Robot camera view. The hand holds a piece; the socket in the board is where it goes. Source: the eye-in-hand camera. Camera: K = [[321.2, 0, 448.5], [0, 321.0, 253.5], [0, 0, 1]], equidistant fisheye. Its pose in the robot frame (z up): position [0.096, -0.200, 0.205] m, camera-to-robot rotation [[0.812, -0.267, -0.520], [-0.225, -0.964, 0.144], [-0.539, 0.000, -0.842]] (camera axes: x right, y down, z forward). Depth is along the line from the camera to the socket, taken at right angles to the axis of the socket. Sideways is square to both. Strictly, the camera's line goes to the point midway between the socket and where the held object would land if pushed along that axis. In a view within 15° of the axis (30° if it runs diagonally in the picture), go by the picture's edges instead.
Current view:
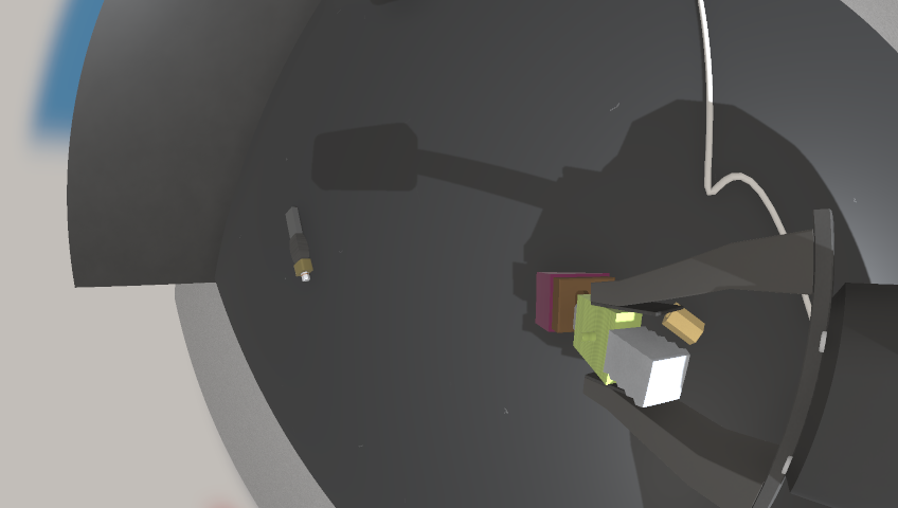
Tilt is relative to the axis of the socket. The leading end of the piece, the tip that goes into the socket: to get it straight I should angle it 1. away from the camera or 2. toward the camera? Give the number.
1
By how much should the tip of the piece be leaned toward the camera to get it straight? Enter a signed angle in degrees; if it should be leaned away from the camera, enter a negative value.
-2°
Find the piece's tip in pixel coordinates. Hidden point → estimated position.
[580, 316]
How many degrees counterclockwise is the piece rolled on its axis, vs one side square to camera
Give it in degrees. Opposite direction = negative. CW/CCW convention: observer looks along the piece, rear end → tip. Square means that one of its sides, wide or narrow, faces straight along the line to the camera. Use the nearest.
+35
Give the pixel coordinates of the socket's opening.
[581, 304]
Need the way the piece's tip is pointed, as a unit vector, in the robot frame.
[-0.49, 0.24, -0.84]
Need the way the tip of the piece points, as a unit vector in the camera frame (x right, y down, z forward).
[0.00, -0.10, 1.00]
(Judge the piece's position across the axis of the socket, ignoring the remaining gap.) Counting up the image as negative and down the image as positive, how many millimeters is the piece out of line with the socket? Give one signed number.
+6.0 mm
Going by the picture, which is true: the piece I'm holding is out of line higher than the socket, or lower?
lower
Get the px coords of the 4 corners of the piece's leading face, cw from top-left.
[574, 303], [587, 302], [585, 329], [572, 329]
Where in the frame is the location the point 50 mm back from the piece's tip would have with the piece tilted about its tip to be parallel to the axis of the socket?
[627, 338]
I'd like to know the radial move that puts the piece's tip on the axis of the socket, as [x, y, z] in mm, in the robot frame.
[3.1, 5.1, -1.1]
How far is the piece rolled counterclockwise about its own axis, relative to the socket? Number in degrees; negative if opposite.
0
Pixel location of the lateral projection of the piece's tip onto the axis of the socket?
[584, 305]
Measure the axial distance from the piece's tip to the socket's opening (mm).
3.1 mm
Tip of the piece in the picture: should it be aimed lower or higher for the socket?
lower
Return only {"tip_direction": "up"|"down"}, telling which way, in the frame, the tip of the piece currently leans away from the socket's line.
{"tip_direction": "up"}
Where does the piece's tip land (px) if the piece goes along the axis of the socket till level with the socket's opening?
[578, 315]
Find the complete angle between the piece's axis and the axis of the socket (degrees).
6°
